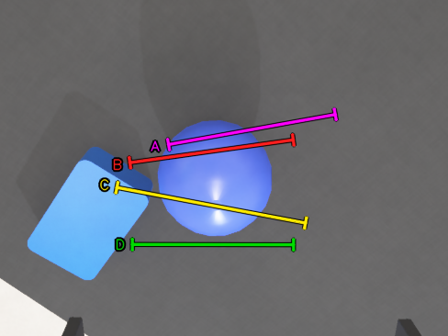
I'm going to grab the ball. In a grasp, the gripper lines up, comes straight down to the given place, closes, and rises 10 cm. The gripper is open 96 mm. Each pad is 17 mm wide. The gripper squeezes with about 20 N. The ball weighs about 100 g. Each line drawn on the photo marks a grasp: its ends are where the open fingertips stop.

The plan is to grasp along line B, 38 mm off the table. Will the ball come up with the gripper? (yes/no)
yes
